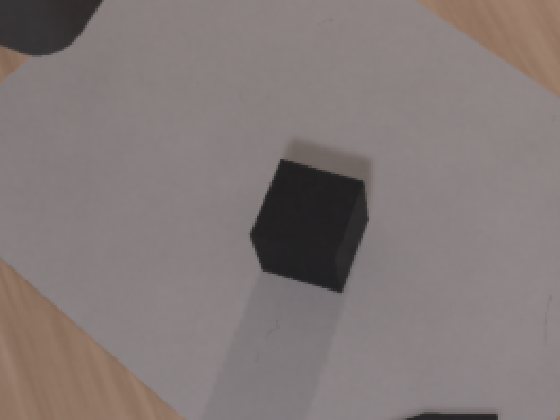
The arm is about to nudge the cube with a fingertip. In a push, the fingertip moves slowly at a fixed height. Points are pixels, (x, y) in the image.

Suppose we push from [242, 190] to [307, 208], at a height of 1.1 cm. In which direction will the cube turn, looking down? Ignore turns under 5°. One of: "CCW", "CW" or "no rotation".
CW
